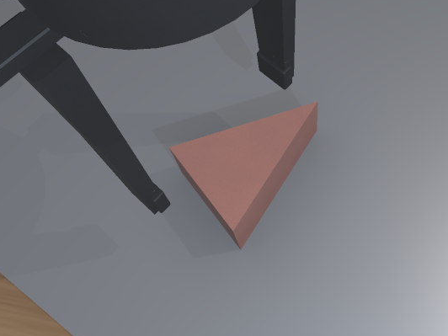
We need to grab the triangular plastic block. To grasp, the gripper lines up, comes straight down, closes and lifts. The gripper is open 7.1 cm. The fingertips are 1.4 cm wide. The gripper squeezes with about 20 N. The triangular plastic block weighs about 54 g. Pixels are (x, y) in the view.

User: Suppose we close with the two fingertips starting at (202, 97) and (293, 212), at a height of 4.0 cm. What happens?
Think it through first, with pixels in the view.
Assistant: Way in: clear.
Between the pads: nothing. They close 0.6 cm short of it.
Answer: The fingers miss it, and close on air.
